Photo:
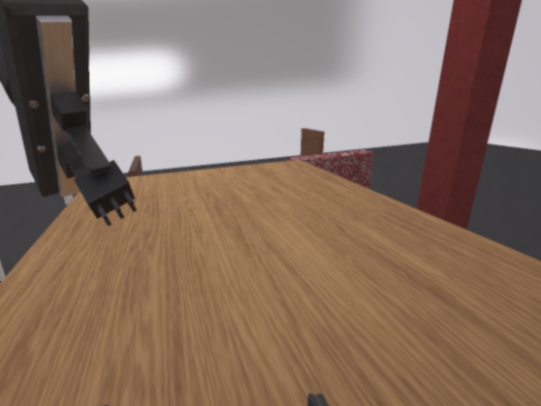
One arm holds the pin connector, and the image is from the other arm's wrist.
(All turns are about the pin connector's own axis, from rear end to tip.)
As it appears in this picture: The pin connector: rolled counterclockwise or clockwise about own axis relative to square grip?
Counterclockwise
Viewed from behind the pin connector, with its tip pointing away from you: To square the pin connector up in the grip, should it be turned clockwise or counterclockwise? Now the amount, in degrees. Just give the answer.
19 degrees counterclockwise
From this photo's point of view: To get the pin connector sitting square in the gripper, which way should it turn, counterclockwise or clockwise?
Clockwise
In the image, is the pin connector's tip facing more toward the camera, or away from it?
Toward
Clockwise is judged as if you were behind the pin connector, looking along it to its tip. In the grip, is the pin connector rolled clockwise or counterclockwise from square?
Clockwise
